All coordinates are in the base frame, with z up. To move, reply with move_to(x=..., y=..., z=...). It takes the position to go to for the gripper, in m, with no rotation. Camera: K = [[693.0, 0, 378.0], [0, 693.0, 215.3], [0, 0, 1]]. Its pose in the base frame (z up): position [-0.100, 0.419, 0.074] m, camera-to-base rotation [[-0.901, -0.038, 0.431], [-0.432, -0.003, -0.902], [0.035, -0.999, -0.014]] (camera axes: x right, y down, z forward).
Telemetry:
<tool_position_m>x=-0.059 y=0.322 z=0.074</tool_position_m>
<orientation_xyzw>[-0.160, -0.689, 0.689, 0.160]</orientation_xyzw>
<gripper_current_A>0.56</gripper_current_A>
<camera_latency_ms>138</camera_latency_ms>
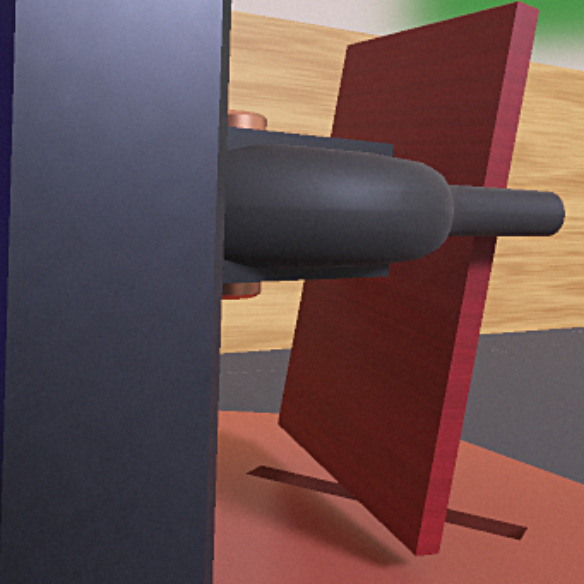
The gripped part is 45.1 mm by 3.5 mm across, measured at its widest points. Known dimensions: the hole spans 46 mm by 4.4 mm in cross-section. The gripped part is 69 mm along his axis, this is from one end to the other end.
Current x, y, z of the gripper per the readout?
x=-0.059 y=0.322 z=0.074
